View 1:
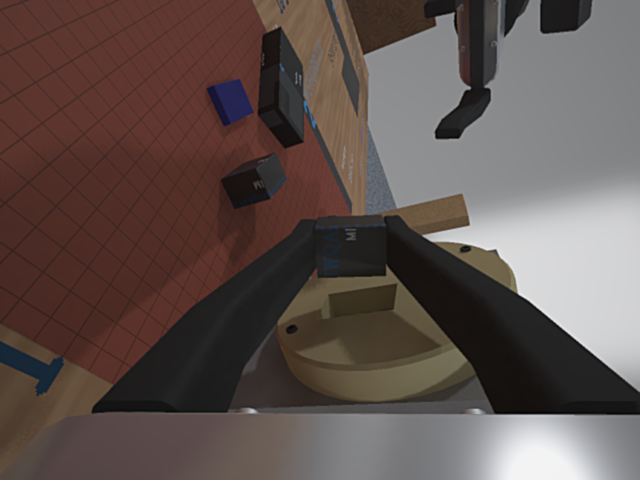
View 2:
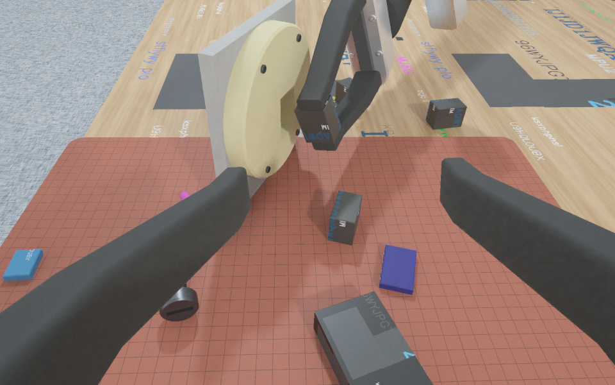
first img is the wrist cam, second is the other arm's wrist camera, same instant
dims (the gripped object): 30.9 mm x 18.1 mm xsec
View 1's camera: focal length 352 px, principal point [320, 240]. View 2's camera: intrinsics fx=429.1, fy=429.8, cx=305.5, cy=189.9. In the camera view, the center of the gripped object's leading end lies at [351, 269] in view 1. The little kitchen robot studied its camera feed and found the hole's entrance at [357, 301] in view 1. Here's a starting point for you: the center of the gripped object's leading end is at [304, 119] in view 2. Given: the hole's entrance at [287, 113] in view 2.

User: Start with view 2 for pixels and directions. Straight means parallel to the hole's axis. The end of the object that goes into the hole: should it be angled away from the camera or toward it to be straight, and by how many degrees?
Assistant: Toward the camera, 9°

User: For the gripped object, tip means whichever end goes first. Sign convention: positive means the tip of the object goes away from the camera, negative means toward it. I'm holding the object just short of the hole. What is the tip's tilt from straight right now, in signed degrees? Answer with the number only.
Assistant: 9

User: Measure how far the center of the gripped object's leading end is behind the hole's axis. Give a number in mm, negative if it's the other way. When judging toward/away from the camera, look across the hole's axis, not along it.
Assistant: -3.2

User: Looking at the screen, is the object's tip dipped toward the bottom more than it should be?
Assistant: Yes

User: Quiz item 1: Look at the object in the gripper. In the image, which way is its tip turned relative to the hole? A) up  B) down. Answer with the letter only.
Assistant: B

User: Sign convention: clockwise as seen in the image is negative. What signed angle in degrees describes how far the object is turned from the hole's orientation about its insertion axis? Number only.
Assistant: 12

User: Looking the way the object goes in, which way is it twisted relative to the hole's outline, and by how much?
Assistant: Counterclockwise, 12°

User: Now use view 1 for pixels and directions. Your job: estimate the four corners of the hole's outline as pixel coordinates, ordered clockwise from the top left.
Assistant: [328, 294], [397, 283], [393, 309], [315, 319]

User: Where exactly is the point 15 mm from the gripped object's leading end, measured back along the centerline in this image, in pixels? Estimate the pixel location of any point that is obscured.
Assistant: [350, 239]

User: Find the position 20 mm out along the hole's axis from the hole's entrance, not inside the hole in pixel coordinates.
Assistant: [345, 263]

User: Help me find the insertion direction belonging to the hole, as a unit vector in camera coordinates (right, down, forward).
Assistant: [0.31, 0.91, 0.28]

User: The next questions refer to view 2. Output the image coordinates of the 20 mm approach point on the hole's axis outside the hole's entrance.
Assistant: [311, 119]

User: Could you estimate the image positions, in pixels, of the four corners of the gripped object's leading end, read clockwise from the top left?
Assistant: [302, 96], [313, 126], [305, 141], [294, 110]

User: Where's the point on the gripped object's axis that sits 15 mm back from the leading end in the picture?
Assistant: [322, 119]

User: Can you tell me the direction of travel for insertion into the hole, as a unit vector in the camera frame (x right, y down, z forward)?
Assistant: [-0.92, -0.27, 0.28]

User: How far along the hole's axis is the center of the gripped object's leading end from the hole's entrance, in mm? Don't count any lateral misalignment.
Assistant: 15.4 mm

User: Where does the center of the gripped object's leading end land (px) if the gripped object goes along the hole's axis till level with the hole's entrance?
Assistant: [285, 114]

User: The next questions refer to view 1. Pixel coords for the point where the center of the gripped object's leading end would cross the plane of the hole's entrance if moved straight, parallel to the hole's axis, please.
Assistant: [360, 297]

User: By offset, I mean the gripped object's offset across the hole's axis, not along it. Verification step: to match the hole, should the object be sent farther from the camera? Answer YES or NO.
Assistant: NO

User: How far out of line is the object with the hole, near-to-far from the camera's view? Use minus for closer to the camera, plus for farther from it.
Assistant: +2.9 mm
